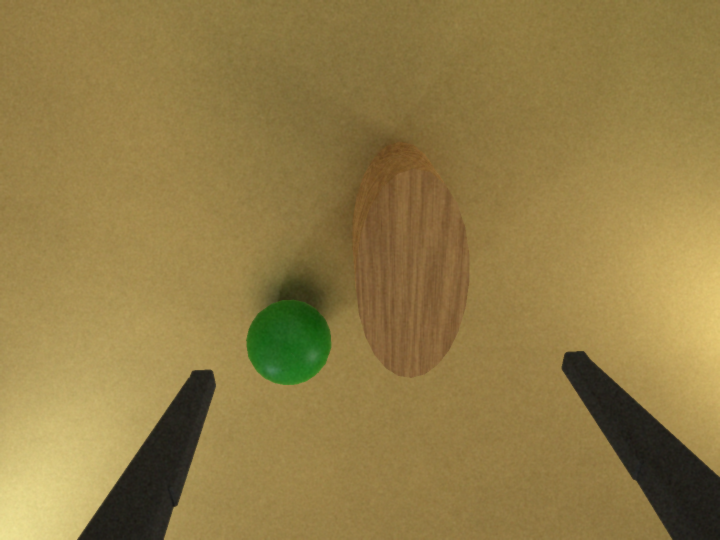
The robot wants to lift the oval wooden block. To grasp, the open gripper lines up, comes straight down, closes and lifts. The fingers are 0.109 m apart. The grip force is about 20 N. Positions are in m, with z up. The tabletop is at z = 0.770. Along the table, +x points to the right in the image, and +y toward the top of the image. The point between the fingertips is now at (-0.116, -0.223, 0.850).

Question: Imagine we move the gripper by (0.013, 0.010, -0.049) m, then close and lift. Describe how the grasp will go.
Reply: It's held firmly, and lifts cleanly.
